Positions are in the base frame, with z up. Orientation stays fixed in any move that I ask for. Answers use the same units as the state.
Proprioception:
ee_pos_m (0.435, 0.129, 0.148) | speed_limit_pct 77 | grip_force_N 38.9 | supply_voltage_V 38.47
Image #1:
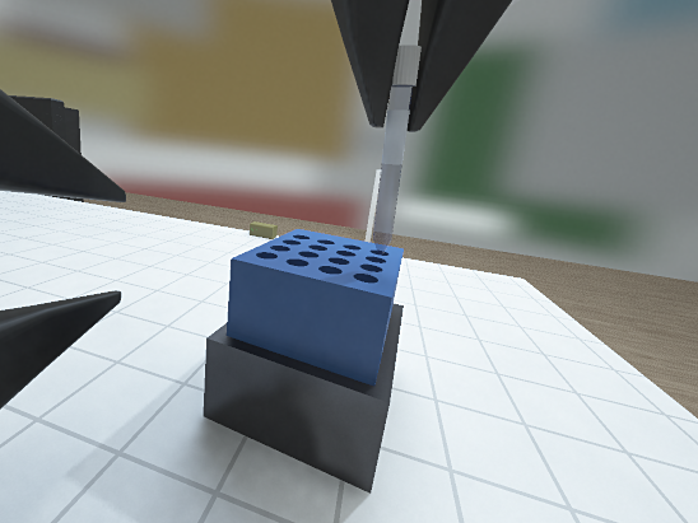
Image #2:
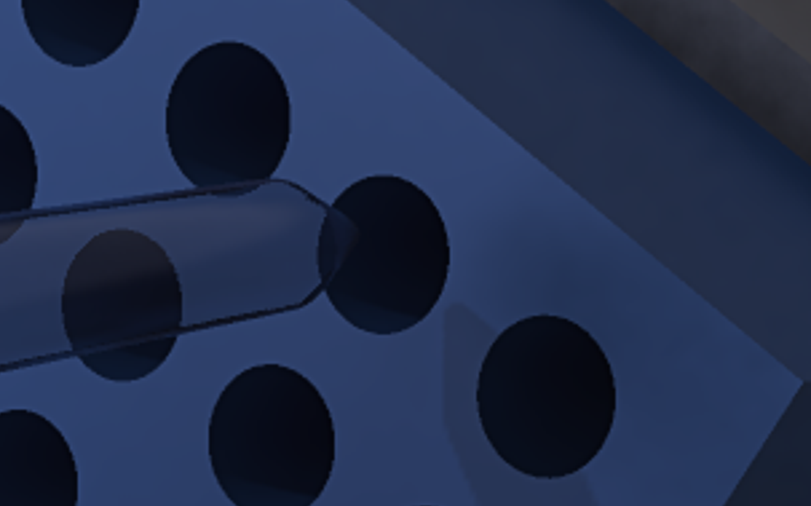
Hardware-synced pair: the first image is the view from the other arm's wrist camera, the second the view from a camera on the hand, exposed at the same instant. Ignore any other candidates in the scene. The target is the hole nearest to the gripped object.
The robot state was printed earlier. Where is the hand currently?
(0.435, 0.129, 0.148)
